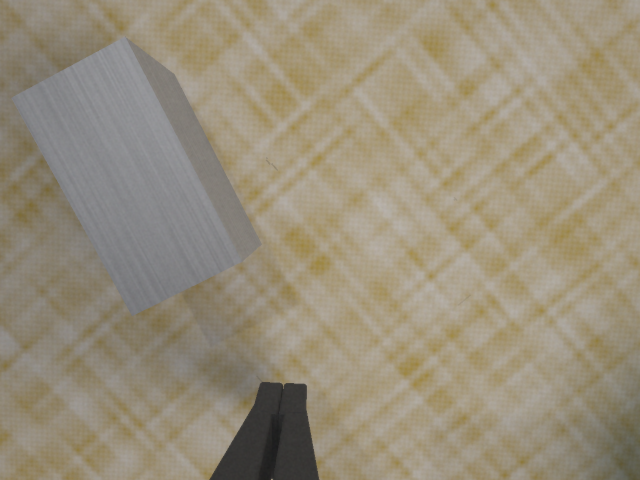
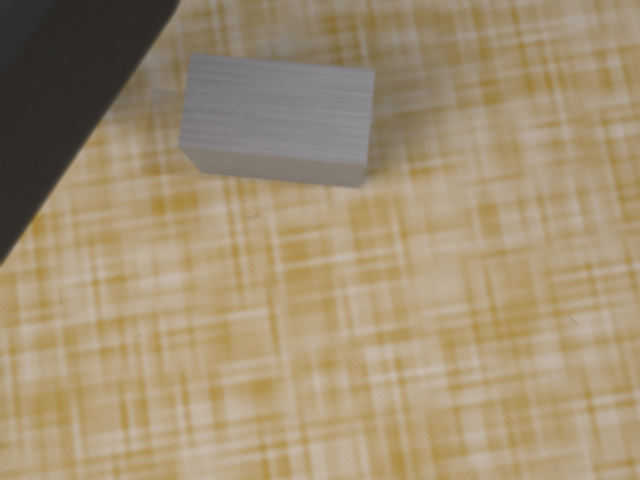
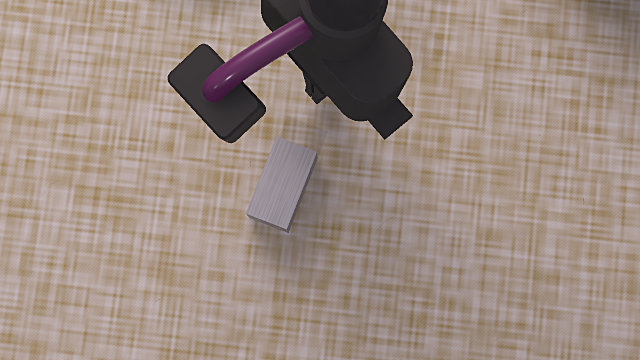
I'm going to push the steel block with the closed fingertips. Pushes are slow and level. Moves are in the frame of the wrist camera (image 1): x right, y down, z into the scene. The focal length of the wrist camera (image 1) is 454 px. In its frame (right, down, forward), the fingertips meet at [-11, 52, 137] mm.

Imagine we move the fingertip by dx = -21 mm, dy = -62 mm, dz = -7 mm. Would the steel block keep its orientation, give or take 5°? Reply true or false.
false

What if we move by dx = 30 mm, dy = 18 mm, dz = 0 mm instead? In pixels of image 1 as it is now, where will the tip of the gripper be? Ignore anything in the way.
[381, 473]

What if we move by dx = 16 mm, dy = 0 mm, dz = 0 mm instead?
[334, 413]
